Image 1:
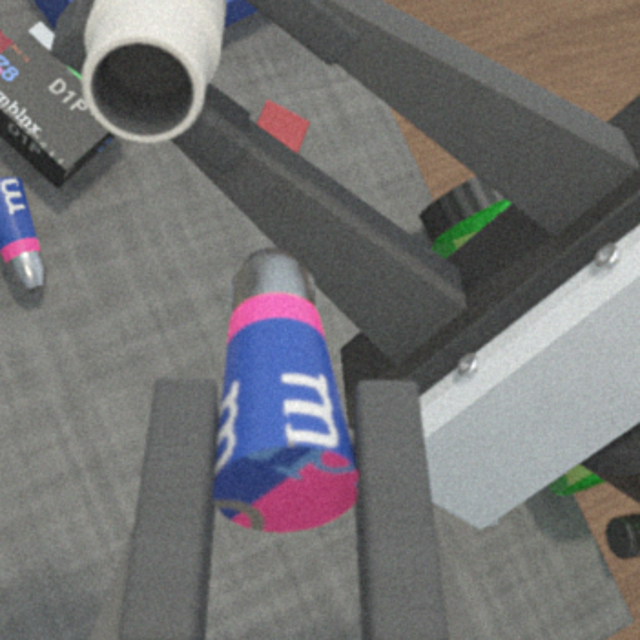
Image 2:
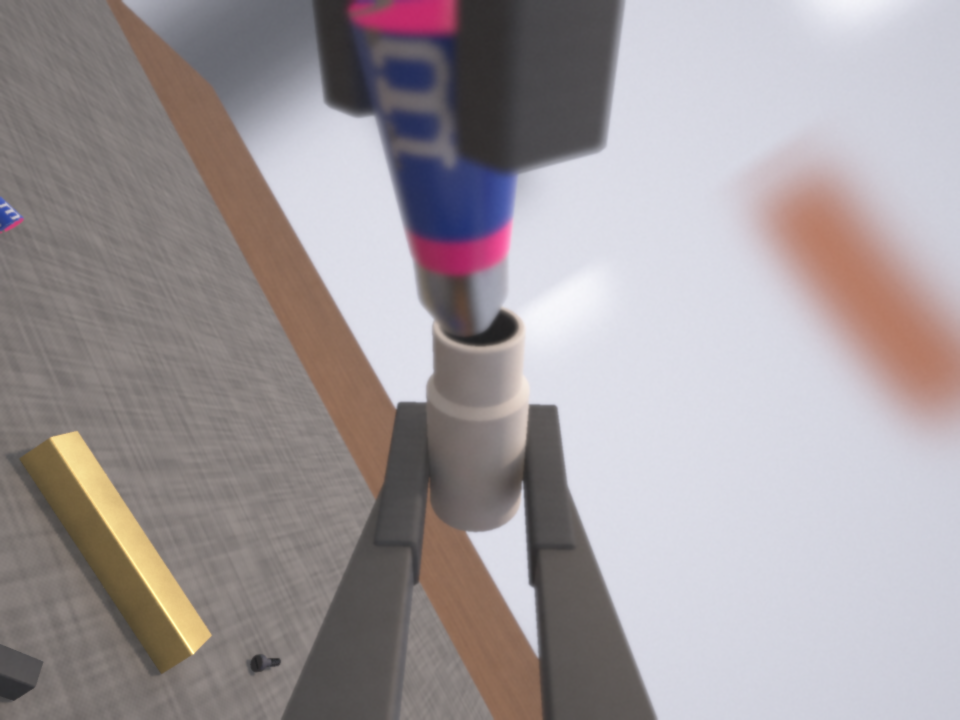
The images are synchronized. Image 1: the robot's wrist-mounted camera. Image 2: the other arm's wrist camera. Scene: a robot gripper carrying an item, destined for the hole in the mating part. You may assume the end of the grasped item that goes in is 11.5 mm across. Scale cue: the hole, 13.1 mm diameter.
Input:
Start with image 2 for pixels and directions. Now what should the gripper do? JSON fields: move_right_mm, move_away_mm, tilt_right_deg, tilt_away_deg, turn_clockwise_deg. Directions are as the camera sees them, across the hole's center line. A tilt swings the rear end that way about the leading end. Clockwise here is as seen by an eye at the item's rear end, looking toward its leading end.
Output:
{"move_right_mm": 2.1, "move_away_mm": 25.0, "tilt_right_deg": 3, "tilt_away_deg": 8, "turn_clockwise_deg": 0}

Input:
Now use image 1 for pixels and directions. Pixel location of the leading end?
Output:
[270, 265]

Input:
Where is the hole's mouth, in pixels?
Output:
[142, 90]

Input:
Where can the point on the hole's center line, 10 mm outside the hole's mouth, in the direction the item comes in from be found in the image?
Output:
[134, 126]

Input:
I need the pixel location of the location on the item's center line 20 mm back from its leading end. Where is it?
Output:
[278, 377]

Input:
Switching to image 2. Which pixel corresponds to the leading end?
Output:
[465, 318]

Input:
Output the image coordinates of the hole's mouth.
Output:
[479, 324]

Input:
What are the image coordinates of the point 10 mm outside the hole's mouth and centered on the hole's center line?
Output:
[480, 274]

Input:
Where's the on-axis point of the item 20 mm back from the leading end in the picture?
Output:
[454, 176]

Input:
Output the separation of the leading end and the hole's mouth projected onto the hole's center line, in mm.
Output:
16

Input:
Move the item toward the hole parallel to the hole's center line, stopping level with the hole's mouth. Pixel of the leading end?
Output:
[464, 414]

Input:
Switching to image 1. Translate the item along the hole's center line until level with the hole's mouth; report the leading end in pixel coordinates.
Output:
[272, 200]

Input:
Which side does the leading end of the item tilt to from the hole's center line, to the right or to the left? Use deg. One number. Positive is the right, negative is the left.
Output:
-5
